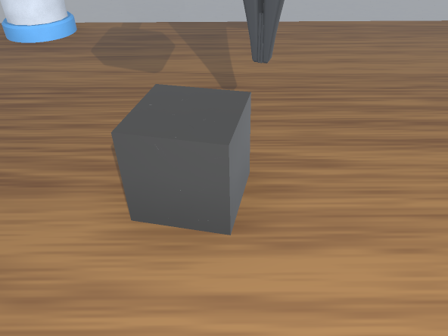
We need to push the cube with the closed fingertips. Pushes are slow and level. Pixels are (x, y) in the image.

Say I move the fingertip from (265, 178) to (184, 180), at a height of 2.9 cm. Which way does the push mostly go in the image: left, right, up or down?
left

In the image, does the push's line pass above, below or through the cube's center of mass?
Below it

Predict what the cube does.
It slides, and turns clockwise by about 35° (seen from above).
